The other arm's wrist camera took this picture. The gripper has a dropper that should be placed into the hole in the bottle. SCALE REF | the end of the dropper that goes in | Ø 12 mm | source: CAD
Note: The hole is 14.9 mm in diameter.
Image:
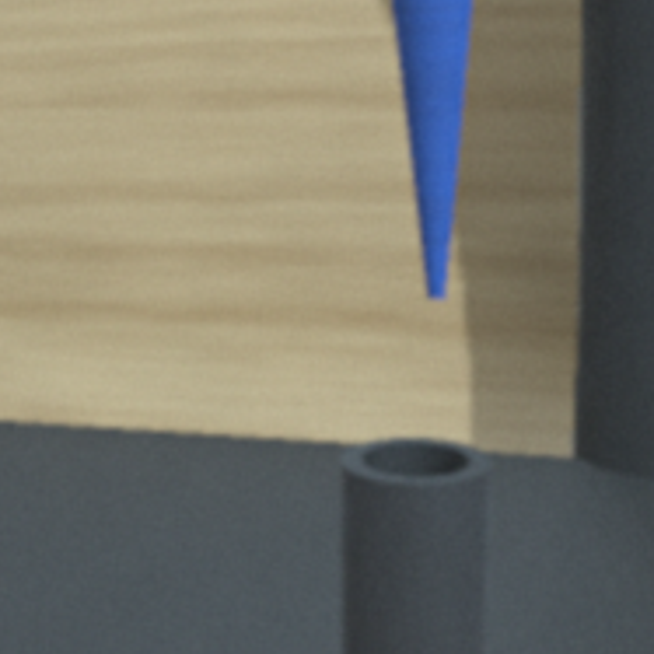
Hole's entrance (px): [415, 459]
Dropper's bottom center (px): [436, 298]
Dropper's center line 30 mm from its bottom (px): [432, 73]
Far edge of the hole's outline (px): [415, 442]
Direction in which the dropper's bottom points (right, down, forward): [0.08, 0.97, 0.23]
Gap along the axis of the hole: 22.7 mm
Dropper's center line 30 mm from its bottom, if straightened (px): [439, 73]
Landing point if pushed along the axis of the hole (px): [434, 457]
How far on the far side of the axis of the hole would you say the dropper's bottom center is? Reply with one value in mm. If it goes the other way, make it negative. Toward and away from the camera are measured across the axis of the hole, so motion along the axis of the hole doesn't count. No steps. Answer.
1.0
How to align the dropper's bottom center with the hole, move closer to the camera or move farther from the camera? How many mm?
Closer, 1.0 mm
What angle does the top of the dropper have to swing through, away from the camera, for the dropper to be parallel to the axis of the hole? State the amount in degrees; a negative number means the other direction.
-1.0
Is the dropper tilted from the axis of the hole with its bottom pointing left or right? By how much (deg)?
Right, 1.5°
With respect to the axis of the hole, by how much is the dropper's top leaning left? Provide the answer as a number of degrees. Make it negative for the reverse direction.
1.5
